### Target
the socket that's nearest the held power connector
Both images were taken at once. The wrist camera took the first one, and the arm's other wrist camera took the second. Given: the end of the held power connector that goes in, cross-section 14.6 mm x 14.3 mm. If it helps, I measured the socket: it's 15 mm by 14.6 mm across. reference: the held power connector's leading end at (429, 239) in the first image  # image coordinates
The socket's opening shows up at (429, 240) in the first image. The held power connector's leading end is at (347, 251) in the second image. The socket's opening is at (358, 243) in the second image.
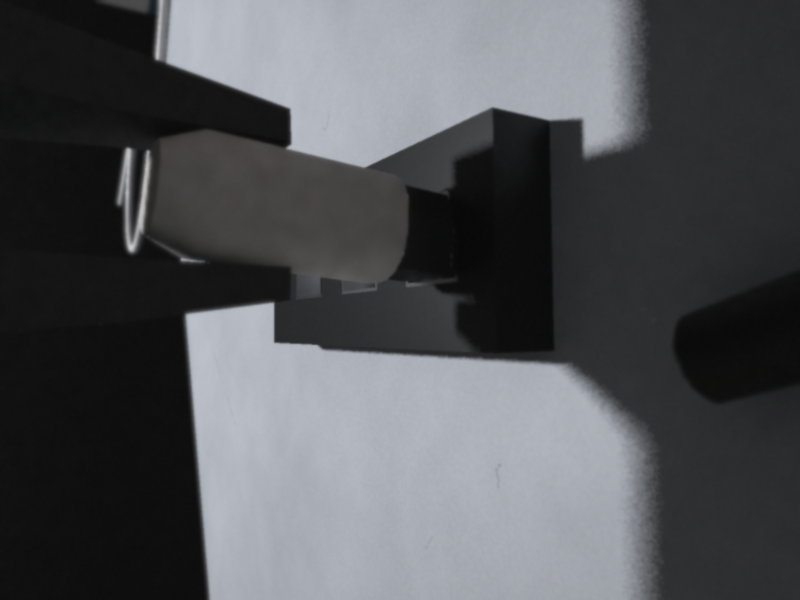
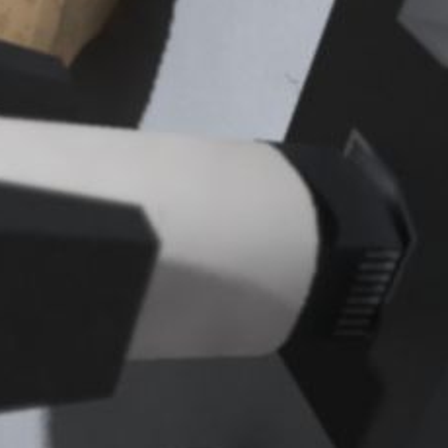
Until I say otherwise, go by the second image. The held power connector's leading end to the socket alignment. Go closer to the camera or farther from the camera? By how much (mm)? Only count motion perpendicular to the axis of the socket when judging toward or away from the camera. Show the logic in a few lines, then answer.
The second image: tip at (347, 251), socket at (358, 243)
The first image: tip at (429, 239), socket at (429, 240)
Let g be the gap along the axis, d the offset away from the second image's camera, and s the offset downward in the second image
s ≈ 0.8 mm
In the second image it looks 0.9 mm out along the axis: 0.84 g + 0.54 d = 0.9
In the first image it looks 0.1 mm out along the axis: 0.83 g - 0.37 d - 0.43 s = 0.1
Solving: g = 0.8 mm, d = 0.5 mm
=> 0.5 mm closer
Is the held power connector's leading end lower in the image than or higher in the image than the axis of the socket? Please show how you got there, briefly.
Tip at (347, 251), socket at (358, 243)
Gap along the axis ≈ 0.8 mm
Pushed straight in, it lands at (354, 251)
Its miss has a component of 8.5 px down in the image
Scale that way ≈ 10.41 px/mm
Offset = 8.5 / 10.41 = 0.8 mm
=> lower
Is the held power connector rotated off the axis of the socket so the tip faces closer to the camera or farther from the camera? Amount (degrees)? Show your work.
If it were straight, the held power connector would be seen about 58° from end-on
It's seen about 54° from end-on
Its back end leans 58 - 54 = 4° closer to the camera, so its tip points farther from the camera
=> 4° farther
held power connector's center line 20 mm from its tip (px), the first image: (327, 220)
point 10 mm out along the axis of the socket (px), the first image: (381, 236)
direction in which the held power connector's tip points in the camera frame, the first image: [0.85, 0.10, 0.52]
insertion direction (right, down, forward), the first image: [0.85, 0.01, 0.52]
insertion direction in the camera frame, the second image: [0.85, 0.01, 0.52]
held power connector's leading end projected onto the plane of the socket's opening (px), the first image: (433, 239)
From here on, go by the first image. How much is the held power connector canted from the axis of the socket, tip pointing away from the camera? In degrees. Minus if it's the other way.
-1
